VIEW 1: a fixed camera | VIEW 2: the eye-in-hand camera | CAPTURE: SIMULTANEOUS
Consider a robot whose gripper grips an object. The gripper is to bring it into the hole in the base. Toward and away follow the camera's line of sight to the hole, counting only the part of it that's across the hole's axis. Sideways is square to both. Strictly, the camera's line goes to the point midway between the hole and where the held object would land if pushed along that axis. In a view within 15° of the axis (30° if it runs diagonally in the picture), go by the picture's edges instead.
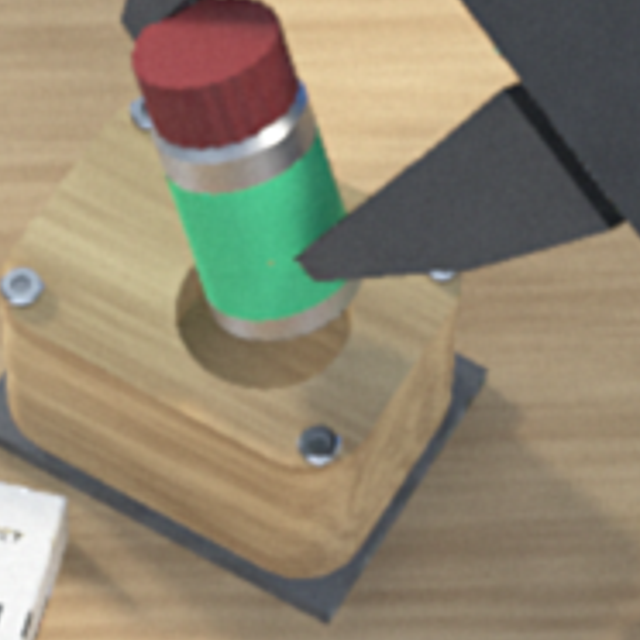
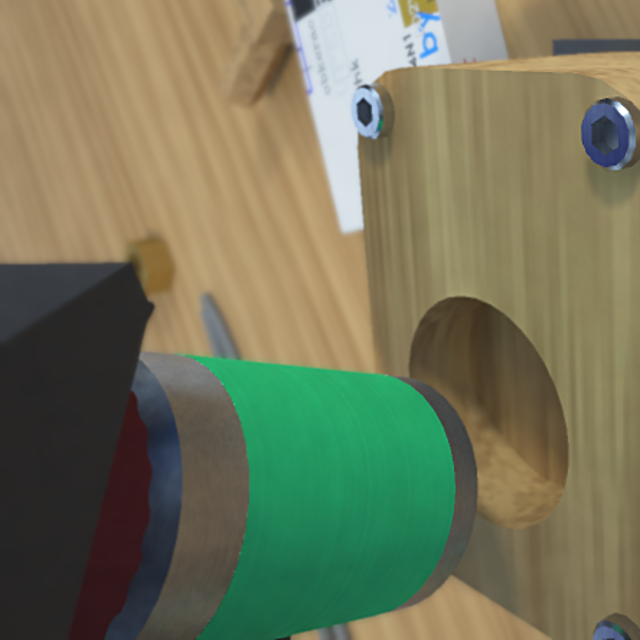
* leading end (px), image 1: (291, 297)
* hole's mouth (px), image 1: (264, 311)
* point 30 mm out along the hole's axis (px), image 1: (267, 214)
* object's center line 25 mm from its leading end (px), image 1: (250, 175)
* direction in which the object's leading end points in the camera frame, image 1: [0.23, 0.81, 0.54]
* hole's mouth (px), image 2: (481, 412)
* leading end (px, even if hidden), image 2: (399, 489)
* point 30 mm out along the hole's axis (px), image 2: (246, 517)
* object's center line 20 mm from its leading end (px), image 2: (258, 497)
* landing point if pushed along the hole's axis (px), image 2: (476, 451)
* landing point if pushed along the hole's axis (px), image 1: (289, 333)
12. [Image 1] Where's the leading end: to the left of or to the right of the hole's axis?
right
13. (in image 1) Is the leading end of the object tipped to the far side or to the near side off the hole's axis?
near side
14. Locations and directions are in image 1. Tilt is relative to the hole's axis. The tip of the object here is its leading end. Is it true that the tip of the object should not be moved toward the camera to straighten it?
Yes
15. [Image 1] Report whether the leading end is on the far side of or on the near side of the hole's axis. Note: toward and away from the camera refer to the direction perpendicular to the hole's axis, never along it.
near side
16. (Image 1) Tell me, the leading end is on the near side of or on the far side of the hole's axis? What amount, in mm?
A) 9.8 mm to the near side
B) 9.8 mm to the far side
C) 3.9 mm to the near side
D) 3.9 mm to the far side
C
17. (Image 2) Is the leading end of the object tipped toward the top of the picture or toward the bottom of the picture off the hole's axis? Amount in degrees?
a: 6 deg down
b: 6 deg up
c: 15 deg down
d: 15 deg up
c
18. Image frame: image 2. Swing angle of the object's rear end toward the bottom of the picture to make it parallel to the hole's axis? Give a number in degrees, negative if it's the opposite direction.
+15
